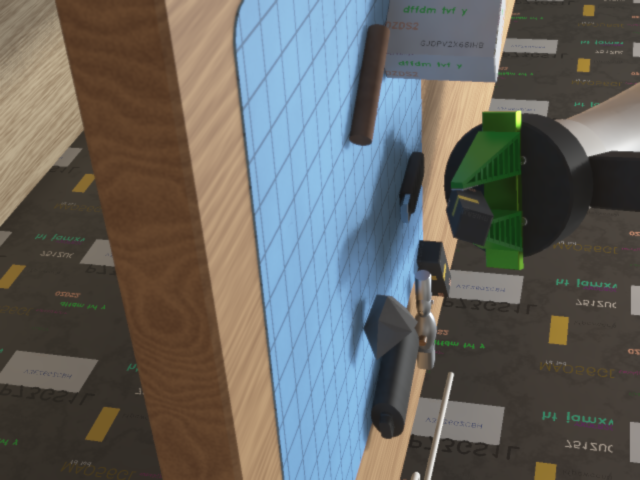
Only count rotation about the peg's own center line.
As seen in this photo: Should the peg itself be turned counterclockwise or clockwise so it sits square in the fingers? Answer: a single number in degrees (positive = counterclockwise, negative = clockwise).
19

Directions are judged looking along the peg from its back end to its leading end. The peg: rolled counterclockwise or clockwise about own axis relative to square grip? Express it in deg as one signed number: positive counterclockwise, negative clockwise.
19
